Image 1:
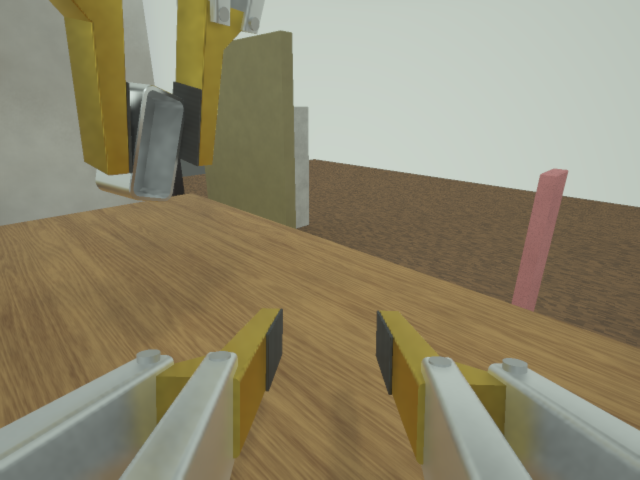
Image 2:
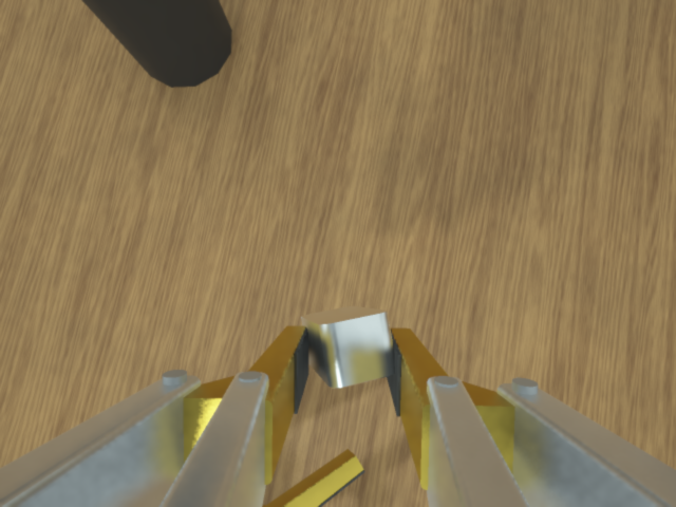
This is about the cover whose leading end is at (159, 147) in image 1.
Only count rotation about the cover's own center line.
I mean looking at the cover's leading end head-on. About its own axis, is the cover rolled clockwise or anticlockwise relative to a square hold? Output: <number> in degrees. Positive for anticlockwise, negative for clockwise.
-16
